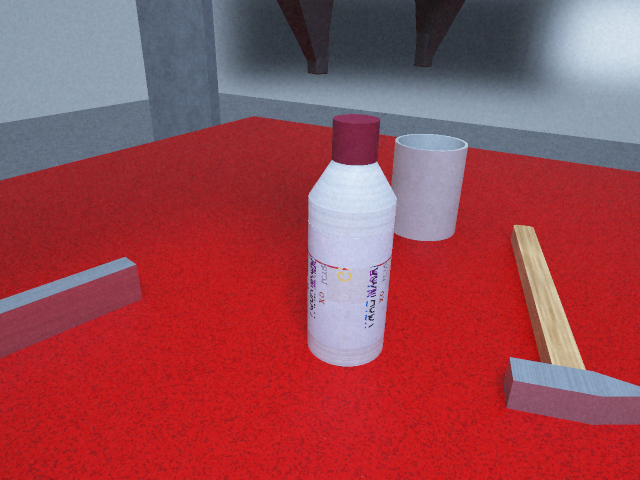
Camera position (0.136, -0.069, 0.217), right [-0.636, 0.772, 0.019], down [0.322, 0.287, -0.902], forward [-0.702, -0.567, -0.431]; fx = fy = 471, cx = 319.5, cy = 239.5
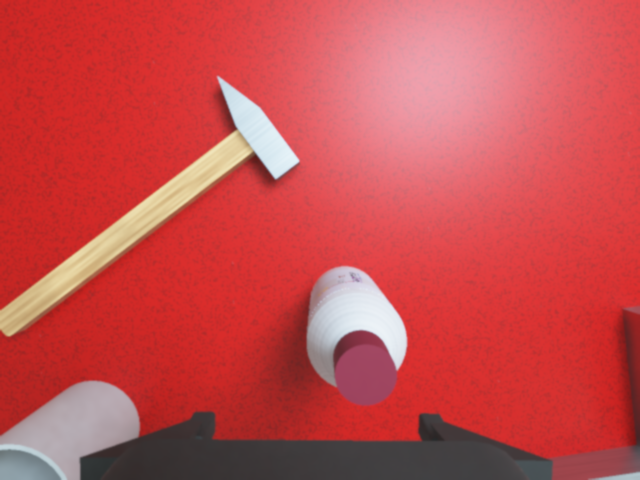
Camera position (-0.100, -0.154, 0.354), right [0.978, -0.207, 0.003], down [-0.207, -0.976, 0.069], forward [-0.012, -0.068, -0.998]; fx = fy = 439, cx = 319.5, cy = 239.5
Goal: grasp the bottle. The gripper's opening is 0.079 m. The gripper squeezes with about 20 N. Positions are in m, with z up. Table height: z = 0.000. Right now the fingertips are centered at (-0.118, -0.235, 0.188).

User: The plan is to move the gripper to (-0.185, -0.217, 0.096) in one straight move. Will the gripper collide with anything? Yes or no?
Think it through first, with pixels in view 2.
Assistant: Path of the gripper's tip: (316, 423) to (201, 343)
Height above the table: 0.188 m to 0.096 m
After 0.033 m, a finger hits the bottle at (363, 385).
Answer: Yes
